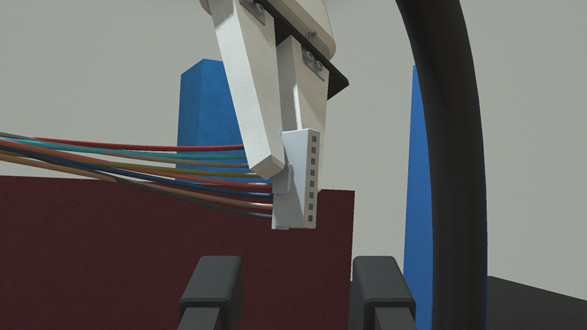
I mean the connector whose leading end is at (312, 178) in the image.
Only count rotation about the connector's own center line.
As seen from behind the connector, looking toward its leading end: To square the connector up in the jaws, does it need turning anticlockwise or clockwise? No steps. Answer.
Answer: anticlockwise

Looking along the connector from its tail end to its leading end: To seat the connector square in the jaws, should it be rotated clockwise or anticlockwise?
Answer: anticlockwise
